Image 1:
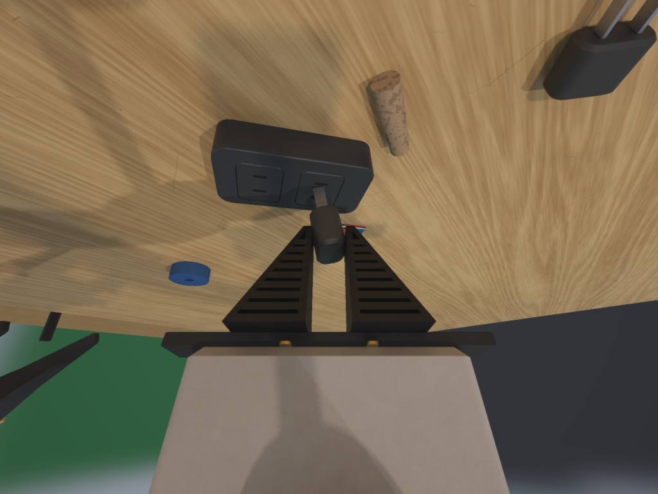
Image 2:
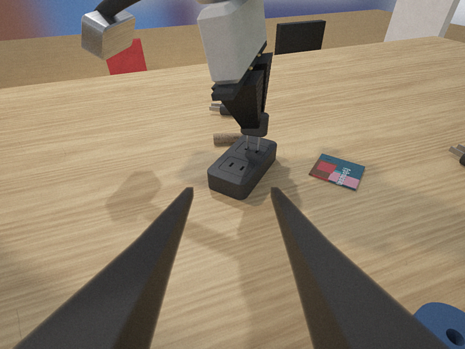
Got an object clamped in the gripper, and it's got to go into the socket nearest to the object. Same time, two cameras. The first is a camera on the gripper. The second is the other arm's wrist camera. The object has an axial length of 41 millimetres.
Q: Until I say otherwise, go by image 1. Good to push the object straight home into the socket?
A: Not yet. Swing the object's rear end 8° left, pivoting on its leading end. Twist it 13° clockwise, as seen from its rear end. Shift the object 1 mm to the near side. Then guide it straight in.
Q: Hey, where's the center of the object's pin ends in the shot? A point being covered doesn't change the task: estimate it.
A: [318, 194]
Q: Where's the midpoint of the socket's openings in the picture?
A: [318, 191]
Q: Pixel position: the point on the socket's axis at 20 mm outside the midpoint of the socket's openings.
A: [319, 219]
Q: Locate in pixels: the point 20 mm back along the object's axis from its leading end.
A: [324, 222]
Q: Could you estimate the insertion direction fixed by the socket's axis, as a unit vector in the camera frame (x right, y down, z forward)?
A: [-0.05, -0.89, 0.45]
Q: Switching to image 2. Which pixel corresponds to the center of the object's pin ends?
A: [252, 148]
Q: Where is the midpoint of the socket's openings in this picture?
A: [251, 149]
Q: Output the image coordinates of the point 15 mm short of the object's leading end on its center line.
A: [253, 136]
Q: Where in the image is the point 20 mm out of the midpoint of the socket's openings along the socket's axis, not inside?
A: [252, 134]
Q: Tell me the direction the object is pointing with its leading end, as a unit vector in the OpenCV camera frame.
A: [-0.03, 0.85, 0.52]
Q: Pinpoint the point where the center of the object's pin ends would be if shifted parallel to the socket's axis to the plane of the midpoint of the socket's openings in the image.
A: [252, 149]
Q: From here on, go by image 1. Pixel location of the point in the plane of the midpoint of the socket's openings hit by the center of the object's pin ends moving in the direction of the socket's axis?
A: [318, 192]
